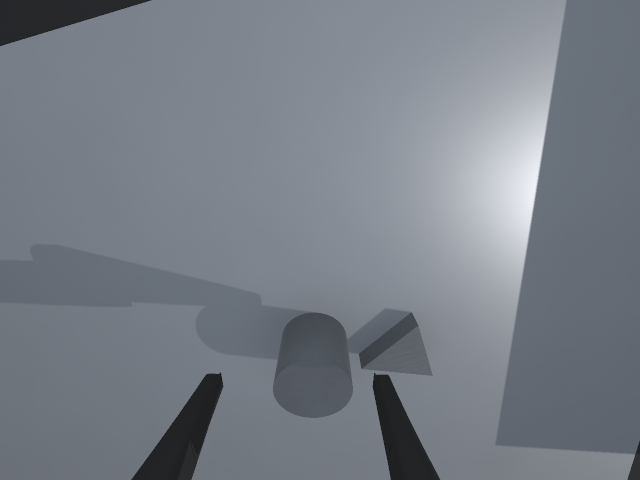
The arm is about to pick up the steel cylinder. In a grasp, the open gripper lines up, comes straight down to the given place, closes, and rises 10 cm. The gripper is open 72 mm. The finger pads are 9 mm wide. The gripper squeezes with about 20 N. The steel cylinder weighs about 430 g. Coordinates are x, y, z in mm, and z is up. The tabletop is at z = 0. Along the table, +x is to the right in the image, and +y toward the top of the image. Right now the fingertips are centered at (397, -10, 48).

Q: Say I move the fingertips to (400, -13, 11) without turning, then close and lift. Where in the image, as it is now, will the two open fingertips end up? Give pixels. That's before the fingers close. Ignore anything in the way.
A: (248, 331) and (367, 331)

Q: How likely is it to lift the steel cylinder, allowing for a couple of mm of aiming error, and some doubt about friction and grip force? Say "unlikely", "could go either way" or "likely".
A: could go either way
